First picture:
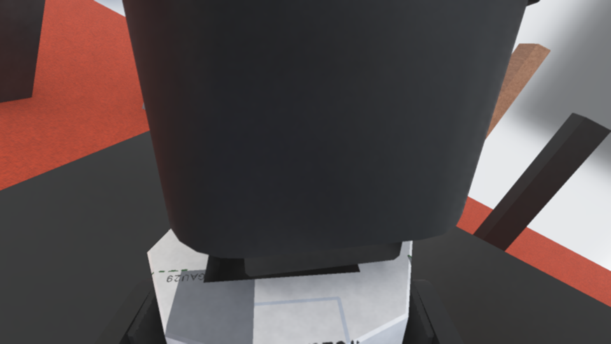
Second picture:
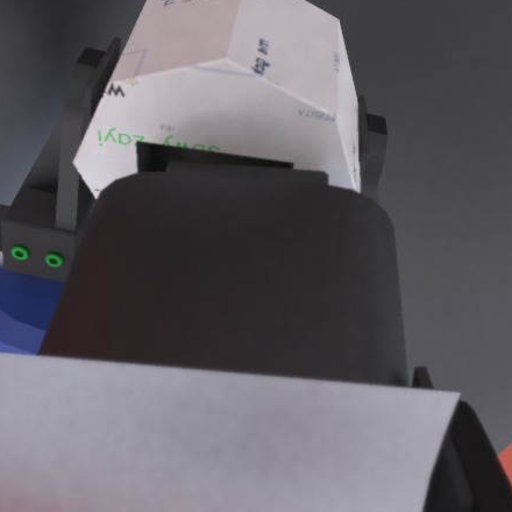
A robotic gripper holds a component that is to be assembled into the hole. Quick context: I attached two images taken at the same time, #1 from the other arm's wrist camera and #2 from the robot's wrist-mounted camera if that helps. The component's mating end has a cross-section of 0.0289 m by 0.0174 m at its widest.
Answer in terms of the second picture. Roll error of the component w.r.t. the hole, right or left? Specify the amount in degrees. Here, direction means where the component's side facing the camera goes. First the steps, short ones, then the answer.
Across its tip, its midline runs from (176, 192) to (320, 203)
Matched to the hole, that would run from (176, 188) to (319, 207)
So it's rolled about 4° left
=> left, 4°
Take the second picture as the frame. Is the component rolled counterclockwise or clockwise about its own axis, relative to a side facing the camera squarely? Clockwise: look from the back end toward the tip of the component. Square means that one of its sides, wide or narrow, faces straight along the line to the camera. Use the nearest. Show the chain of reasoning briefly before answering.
Across its tip, its midline runs from (176, 192) to (320, 203)
Square to the camera, that would run from (176, 188) to (319, 207)
So it's rolled about 5° counterclockwise
=> counterclockwise
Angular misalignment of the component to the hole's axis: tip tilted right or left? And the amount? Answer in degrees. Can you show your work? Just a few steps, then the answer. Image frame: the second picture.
Tip at (248, 198)
50 mm back along its center line: (213, 455)
If it were straight, that would be at (208, 455)
The difference has a component of 4.7 px right
At about 7.4 px/mm, that's 4.7 / 7.4 = 0.6 mm
Its back end leans asin(0.6 / 50) = 1° that way, so its tip points left
=> left, 1°
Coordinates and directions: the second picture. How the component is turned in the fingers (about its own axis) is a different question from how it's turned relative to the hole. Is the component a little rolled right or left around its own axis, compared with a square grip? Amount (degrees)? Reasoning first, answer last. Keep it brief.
Across its tip, its midline runs from (176, 192) to (320, 203)
Square in the fingers, that would run from (176, 193) to (320, 203)
So it's rolled about 0°
=> 0°
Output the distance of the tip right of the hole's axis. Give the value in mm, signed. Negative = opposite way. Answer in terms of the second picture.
7.0
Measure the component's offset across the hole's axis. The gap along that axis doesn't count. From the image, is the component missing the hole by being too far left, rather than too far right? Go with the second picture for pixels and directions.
No
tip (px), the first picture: (315, 238)
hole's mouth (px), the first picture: (281, 245)
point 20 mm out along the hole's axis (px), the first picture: (279, 159)
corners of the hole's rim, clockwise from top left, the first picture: (214, 222), (342, 215), (360, 272), (203, 282)
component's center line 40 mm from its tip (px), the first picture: (326, 31)
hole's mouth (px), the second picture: (212, 186)
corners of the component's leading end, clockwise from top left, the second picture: (173, 160), (324, 171), (316, 233), (179, 222)
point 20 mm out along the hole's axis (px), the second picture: (195, 266)
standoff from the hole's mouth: 1.5 mm
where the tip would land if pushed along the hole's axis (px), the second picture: (248, 192)
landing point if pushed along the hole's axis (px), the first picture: (315, 244)
